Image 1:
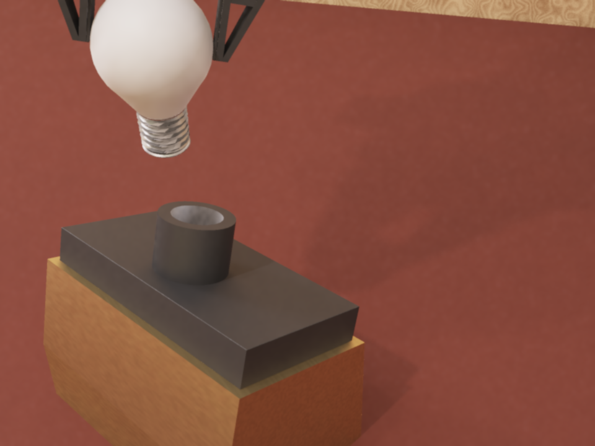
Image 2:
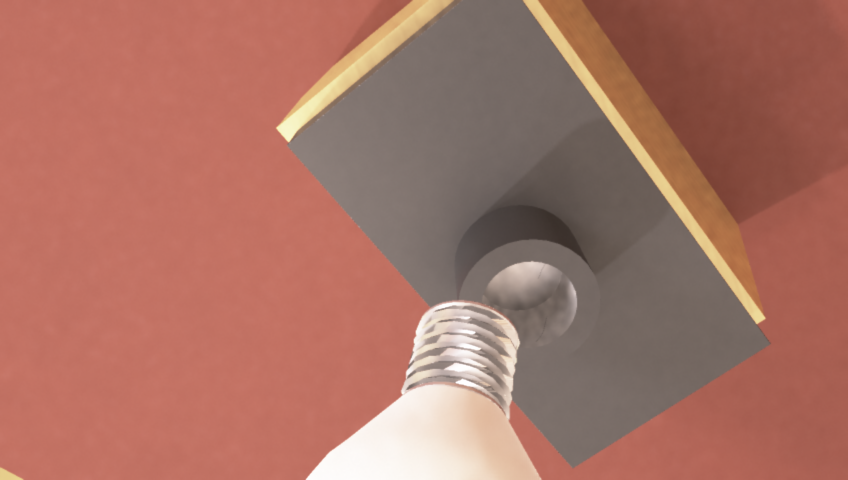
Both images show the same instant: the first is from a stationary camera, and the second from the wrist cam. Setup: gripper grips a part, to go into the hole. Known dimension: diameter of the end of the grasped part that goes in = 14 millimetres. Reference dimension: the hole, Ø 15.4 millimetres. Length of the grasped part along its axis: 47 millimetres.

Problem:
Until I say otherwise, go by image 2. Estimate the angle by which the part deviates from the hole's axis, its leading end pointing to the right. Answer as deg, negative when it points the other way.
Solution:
+16

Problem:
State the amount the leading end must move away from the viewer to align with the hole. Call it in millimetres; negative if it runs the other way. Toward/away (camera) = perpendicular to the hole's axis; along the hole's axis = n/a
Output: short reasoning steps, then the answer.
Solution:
Image 2: leading end at [468, 331], hole at [529, 305]
Image 1: leading end at [166, 143], hole at [197, 215]
Let g be the gap along the axis, d the offset away from image 2's camera, and s the offset to the right in image 2
s ≈ -9.4 mm
In image 2 it looks 1.2 mm out along the axis: 0.45 g + 0.89 d + 0.07 s = 1.2
In image 1 it looks 19.1 mm out along the axis: 0.94 g - 0.34 d + 0.1 s = 19.1
Solving: g = 18.7 mm, d = -7.3 mm
Answer: +7.3

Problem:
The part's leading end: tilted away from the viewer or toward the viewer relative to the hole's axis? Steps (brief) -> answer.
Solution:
Leading end at [468, 331]
20 mm back along its center line: [443, 463]
If it were straight, that would be at [478, 416]
The difference has a component of 51.0 px away from the viewer
At about 7.42 px/mm, that's 51.0 / 7.42 = 6.9 mm
Its tail end leans asin(6.9 / 20) = 20° that way, so its leading end points toward the viewer
Answer: Toward

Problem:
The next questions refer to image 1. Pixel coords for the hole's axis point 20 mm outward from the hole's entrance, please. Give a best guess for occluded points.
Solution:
[205, 149]

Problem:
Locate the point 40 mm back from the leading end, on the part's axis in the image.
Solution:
[148, 16]

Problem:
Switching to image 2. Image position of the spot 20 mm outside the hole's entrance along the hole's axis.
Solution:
[547, 370]

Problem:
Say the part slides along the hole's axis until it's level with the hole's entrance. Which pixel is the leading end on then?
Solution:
[462, 276]

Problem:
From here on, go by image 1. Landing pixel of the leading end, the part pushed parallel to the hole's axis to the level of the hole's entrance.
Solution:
[160, 205]

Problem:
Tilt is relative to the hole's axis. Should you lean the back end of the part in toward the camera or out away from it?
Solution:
away

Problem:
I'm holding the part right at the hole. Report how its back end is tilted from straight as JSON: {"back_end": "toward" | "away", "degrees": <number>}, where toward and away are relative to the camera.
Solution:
{"back_end": "toward", "degrees": 24}

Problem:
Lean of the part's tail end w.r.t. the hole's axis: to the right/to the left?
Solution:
Left

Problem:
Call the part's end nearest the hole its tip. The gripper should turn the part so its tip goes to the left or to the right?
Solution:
So the tip goes to the left.
